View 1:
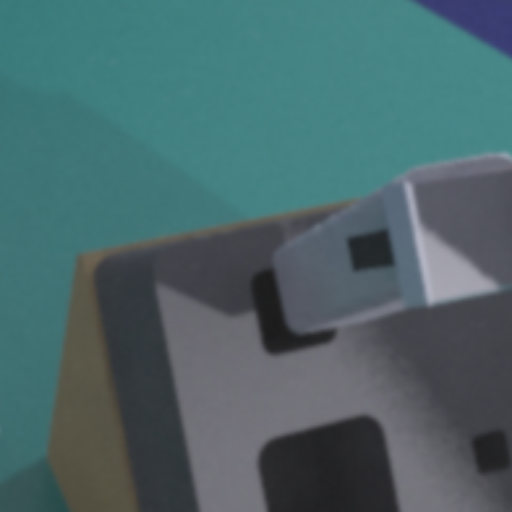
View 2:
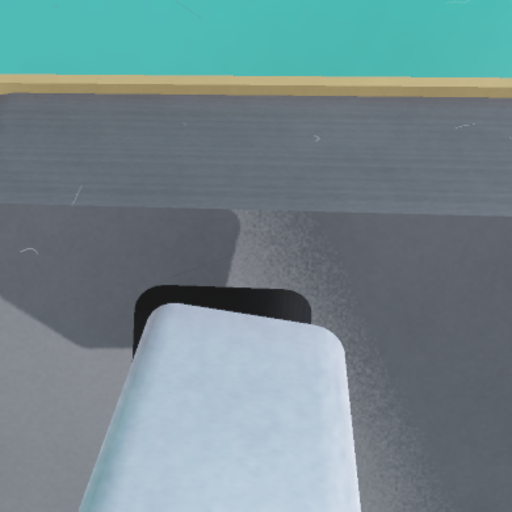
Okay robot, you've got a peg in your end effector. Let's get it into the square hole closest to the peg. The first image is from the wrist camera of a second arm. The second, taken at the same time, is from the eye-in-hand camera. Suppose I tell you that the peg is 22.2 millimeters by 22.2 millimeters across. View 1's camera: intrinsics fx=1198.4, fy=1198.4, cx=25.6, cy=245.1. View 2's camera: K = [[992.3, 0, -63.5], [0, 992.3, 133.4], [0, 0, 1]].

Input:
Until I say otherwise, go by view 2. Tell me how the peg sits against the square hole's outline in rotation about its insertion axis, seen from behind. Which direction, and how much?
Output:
Clockwise, 2 degrees
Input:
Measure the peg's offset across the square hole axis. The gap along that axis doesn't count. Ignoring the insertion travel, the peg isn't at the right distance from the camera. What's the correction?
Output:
Move it farther from the camera.
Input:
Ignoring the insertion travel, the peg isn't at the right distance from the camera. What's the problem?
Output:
It's too close to the camera.
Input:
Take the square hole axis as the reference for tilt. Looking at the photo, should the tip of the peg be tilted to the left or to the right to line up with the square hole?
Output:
To the left.
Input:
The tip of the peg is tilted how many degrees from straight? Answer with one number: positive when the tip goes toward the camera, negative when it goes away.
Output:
-11°
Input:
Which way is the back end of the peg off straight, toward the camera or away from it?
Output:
Toward the camera, by 11°.
